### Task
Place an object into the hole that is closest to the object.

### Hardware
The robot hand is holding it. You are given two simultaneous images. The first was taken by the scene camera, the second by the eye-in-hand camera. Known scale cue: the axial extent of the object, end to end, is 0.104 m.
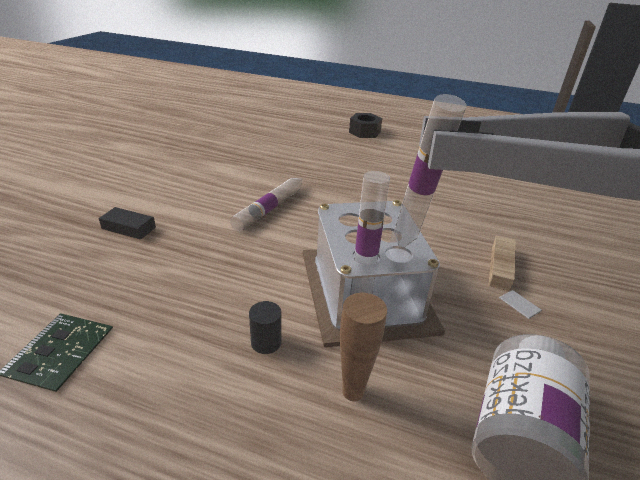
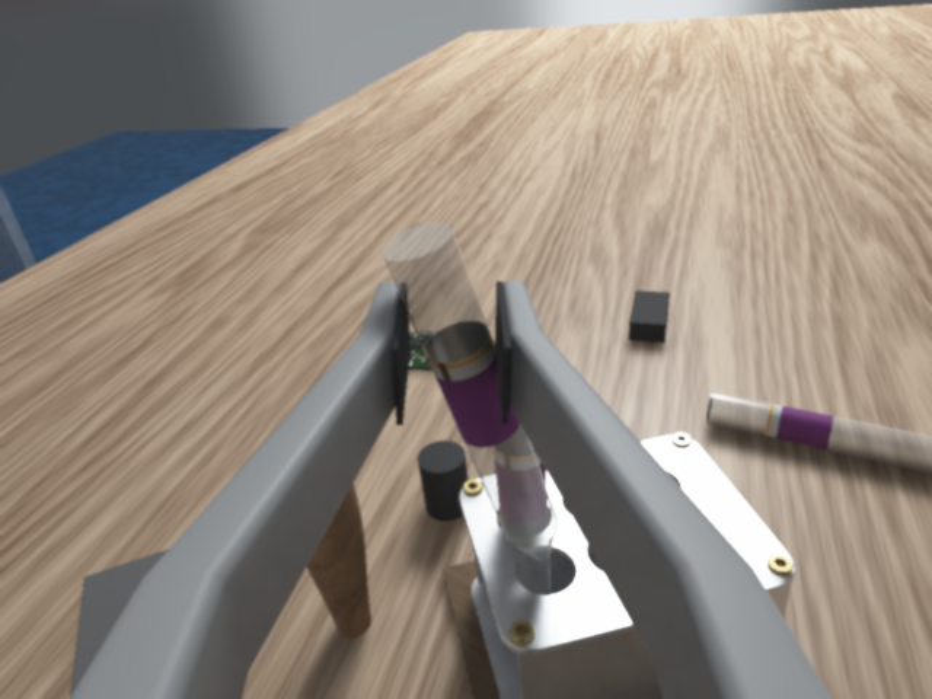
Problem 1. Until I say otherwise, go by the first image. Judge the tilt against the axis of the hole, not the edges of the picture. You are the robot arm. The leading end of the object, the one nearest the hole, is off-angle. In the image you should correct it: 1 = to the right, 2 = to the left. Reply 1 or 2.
1
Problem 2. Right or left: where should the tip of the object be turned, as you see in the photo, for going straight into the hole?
right
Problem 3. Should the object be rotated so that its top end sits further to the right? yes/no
no
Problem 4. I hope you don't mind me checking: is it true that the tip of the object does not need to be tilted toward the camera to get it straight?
No
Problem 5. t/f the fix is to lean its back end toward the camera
false
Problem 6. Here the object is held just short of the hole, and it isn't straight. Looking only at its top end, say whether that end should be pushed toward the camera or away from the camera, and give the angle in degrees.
Away from the camera, 12°
